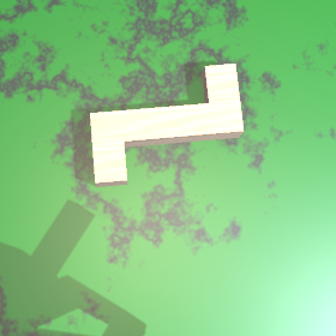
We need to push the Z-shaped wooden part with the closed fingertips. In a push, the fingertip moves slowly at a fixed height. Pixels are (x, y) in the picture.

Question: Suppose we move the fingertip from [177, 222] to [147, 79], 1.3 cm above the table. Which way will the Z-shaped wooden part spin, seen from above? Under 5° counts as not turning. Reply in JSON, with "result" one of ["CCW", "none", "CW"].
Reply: {"result": "CW"}
